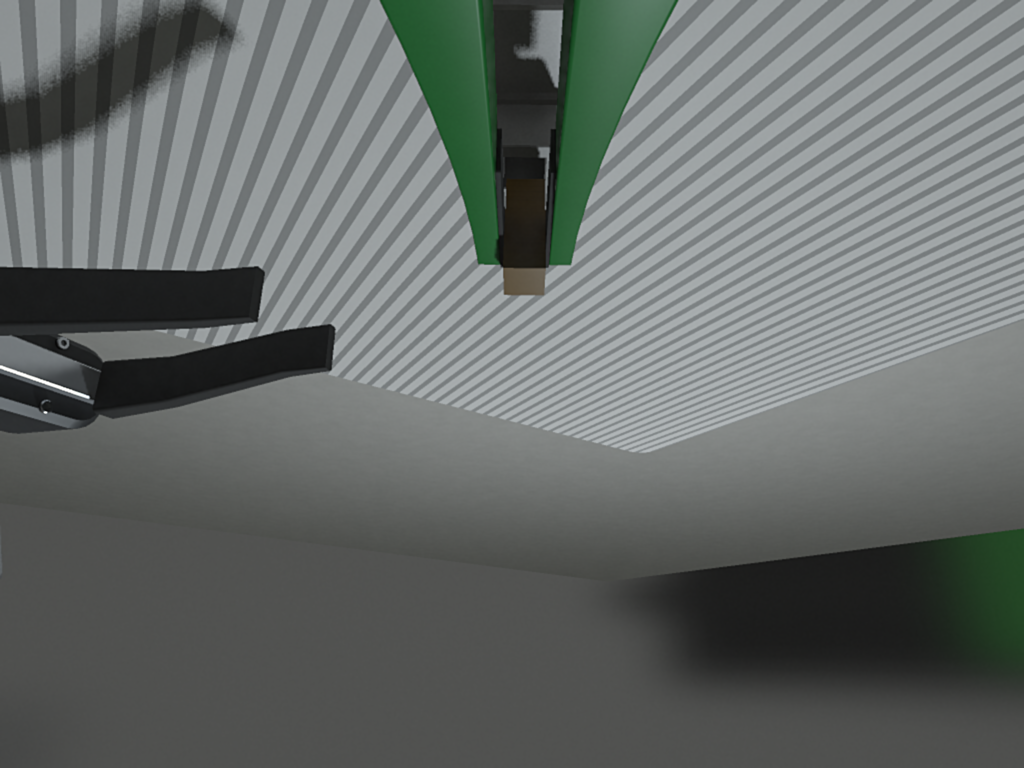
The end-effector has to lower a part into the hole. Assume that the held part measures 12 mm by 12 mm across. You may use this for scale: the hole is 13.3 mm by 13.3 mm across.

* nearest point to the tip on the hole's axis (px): (523, 190)
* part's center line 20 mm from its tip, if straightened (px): (524, 245)
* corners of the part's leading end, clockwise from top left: (506, 178), (545, 179), (543, 208), (506, 207)
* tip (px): (525, 193)

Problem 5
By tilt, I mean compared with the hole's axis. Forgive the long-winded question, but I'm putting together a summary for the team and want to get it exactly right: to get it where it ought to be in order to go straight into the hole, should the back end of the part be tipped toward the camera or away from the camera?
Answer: Away

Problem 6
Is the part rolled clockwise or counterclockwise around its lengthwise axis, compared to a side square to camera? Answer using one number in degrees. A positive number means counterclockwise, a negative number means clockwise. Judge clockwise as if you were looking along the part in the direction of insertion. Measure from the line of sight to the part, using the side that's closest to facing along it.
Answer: 0
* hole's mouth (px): (524, 173)

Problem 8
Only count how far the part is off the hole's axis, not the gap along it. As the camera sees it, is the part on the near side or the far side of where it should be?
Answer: the far side

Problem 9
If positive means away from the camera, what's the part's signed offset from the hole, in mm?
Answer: +1.4 mm

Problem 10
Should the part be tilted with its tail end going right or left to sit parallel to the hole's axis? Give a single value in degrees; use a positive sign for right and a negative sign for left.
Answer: 0

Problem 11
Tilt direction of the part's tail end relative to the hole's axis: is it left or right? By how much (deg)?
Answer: 0°
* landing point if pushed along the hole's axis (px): (525, 176)
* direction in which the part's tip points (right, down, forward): [0.02, -0.86, 0.51]
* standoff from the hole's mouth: 7.0 mm
